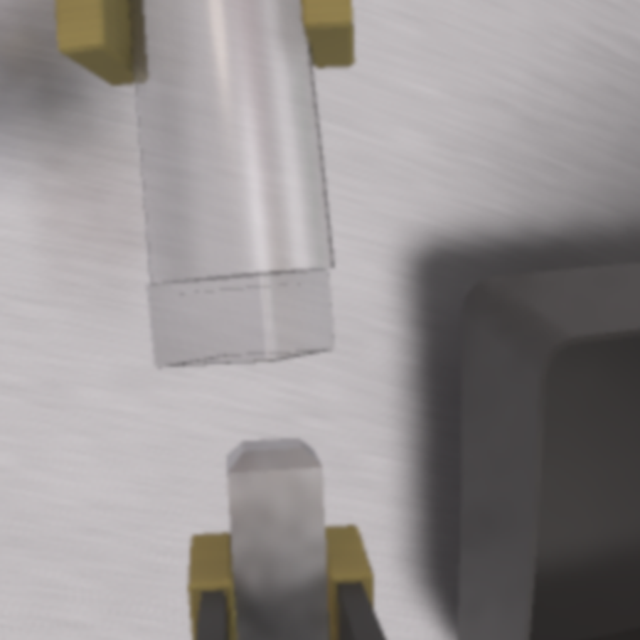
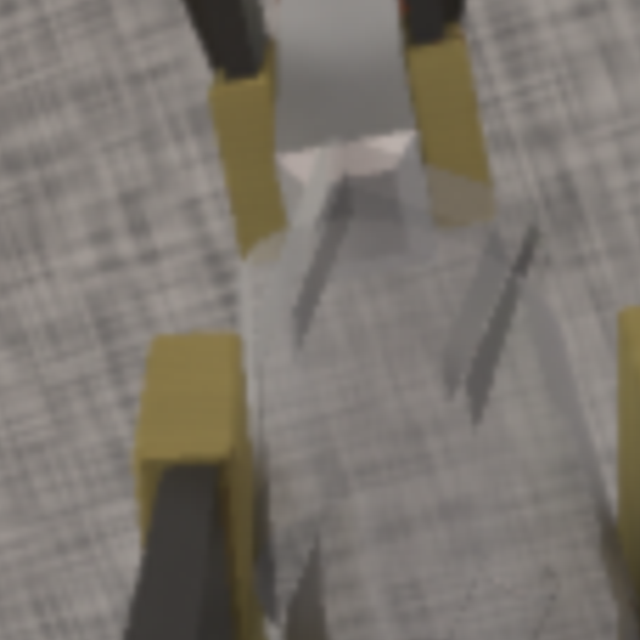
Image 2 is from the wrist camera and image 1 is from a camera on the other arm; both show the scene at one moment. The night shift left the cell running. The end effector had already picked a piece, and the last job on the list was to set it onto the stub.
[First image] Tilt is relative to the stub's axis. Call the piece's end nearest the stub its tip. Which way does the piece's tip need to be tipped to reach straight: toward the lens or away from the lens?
Away from the lens, by 2°.
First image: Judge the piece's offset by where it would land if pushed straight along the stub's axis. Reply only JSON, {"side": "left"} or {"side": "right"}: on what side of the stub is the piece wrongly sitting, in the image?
{"side": "left"}
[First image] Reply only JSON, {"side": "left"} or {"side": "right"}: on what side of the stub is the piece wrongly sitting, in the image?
{"side": "left"}
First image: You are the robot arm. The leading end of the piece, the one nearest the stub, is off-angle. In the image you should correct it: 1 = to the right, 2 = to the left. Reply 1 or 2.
2
